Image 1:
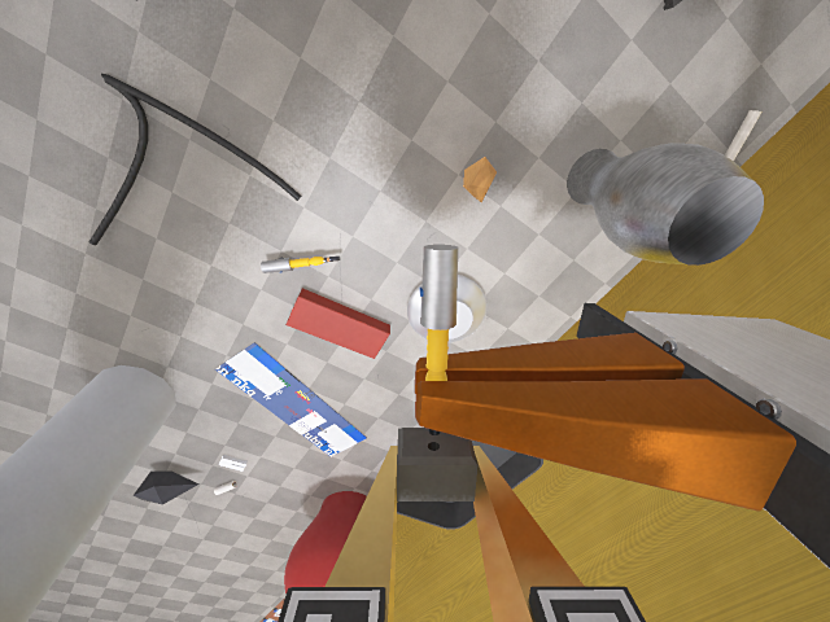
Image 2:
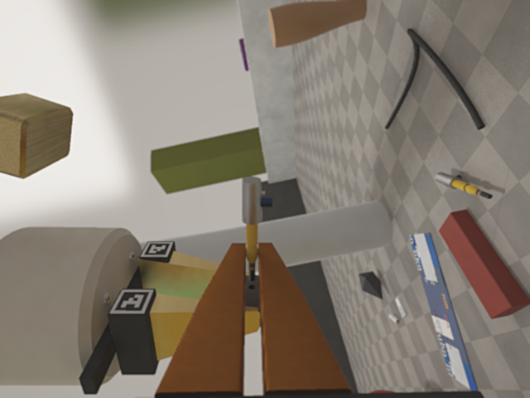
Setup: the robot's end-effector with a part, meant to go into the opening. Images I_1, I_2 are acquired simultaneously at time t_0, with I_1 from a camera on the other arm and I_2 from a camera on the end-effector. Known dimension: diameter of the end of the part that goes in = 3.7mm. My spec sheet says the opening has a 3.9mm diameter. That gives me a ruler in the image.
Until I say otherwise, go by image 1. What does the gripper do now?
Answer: It's lined up and straight, so guide it straight in.
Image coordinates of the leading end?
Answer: (434, 431)
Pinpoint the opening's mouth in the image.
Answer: (433, 446)
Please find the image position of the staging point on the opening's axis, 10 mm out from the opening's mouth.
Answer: (434, 419)
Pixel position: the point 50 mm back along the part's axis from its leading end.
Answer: (440, 275)
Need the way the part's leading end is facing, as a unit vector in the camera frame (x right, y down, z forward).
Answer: [-0.01, 0.95, 0.32]
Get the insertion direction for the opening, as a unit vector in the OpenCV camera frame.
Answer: [-0.01, 0.95, 0.33]
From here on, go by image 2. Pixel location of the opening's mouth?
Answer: (252, 287)
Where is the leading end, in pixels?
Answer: (252, 279)
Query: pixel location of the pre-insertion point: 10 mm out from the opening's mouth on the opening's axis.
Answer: (252, 272)
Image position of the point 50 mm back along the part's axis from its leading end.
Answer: (251, 194)
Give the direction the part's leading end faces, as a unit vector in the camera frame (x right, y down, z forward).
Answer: [0.00, 0.91, 0.42]
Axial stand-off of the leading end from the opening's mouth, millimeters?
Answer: 5.5 mm
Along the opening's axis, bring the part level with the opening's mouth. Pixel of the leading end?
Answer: (252, 287)
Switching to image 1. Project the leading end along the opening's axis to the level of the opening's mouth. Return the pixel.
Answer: (434, 446)
